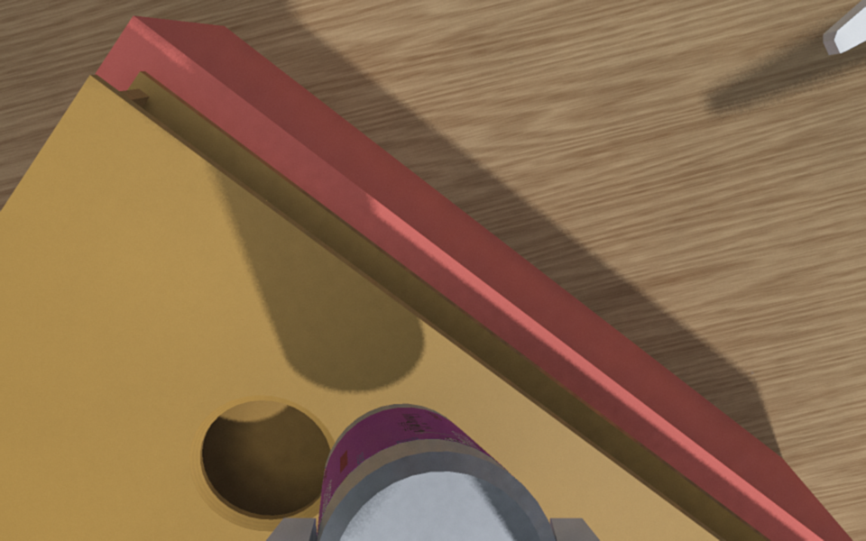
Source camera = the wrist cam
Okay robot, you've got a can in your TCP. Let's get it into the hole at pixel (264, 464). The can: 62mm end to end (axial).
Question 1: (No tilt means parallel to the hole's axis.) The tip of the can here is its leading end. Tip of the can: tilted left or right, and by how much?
Left by 1.6°
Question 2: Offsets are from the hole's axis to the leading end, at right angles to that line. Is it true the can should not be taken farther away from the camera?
No
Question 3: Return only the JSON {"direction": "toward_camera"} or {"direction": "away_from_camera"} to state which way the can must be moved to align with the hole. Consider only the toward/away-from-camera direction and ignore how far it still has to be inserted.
{"direction": "away_from_camera"}
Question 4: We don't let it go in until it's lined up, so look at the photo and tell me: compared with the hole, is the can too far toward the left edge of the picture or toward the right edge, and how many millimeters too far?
Toward the right edge, 28.1 mm
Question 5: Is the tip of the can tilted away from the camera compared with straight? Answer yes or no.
yes
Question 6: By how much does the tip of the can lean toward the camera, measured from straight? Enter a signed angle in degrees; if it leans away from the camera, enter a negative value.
-19.7°
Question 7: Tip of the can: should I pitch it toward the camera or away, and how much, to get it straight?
Toward, 19.7°
